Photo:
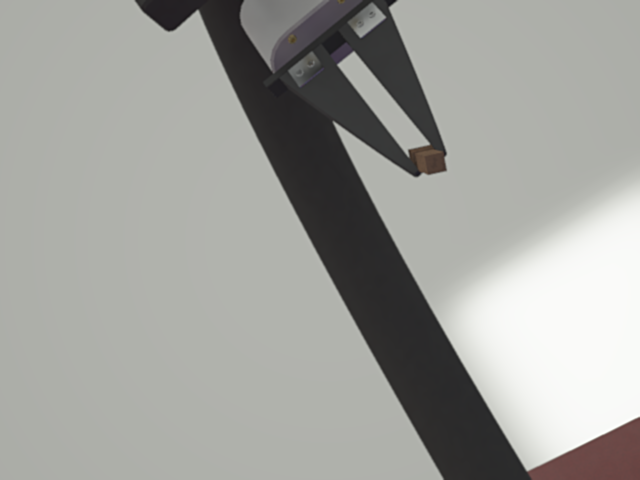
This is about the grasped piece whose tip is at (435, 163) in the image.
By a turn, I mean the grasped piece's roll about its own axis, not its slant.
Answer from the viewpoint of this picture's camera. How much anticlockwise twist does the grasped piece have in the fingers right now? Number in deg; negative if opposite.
-26
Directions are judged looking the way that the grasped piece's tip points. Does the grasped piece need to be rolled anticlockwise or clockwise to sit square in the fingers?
clockwise
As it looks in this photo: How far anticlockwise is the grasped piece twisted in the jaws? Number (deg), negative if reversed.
-26
